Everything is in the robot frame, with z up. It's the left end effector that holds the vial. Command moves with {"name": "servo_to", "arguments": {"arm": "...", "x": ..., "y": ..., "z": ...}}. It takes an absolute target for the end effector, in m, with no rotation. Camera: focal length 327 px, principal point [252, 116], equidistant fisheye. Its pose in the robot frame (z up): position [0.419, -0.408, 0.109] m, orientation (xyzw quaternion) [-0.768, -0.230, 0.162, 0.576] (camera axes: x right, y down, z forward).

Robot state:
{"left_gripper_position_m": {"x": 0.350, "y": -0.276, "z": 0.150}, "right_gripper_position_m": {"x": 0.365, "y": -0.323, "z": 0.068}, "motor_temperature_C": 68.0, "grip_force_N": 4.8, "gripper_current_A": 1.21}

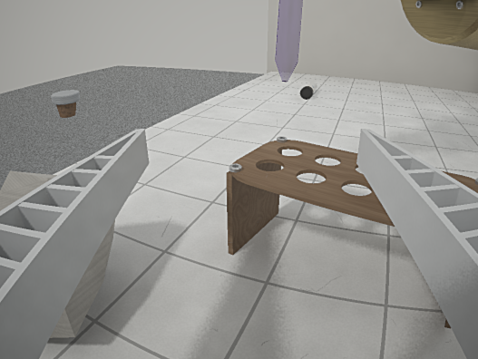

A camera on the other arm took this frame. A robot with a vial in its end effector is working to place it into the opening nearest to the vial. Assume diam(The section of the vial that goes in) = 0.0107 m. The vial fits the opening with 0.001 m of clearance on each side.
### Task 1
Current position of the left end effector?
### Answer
{"x": 0.350, "y": -0.276, "z": 0.150}
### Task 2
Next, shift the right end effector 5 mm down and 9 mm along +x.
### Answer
{"name": "servo_to", "arguments": {"arm": "right", "x": 0.374, "y": -0.323, "z": 0.063}}
